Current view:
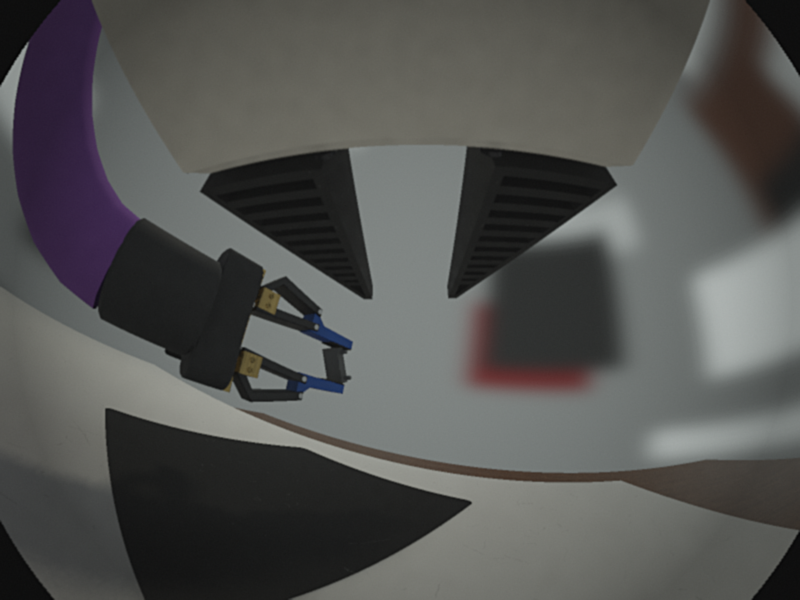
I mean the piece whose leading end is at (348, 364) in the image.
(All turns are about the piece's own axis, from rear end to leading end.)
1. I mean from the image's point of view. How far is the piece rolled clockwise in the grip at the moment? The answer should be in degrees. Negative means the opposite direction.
-25

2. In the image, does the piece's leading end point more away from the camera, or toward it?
toward

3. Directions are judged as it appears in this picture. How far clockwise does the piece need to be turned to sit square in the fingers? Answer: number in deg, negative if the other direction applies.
+25

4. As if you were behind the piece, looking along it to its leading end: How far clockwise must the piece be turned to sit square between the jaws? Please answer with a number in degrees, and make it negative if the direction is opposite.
-25

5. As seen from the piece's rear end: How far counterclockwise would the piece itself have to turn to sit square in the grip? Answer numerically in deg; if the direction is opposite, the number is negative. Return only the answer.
+25
